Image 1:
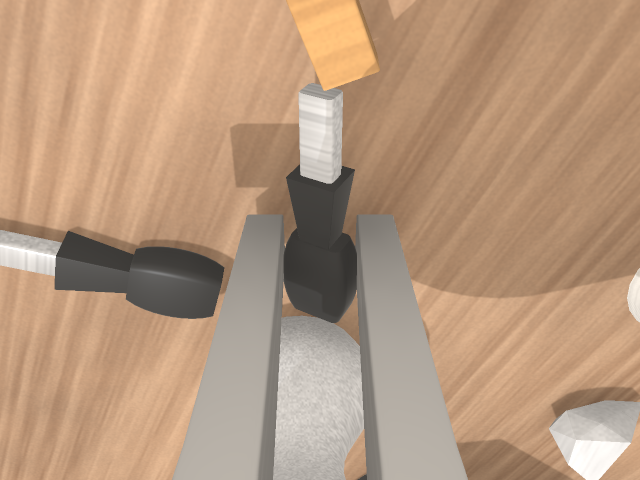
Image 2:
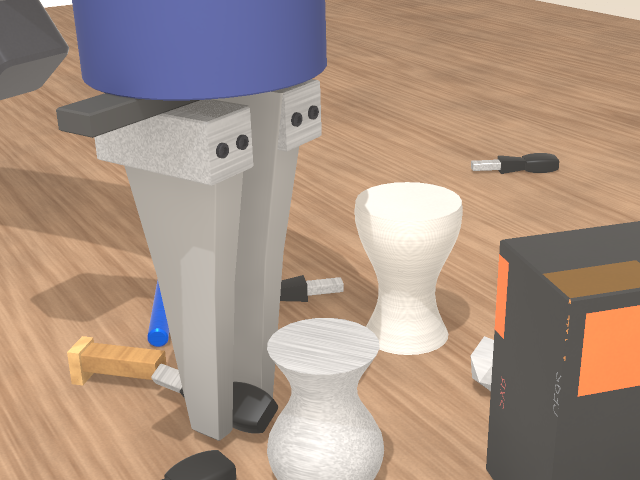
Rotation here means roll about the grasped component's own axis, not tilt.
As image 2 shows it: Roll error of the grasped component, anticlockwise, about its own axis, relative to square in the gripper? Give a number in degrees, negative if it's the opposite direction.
29
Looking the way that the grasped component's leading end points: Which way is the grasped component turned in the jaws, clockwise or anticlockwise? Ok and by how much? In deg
29° anticlockwise
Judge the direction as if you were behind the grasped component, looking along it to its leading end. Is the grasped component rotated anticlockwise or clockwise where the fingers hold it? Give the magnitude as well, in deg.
29° anticlockwise
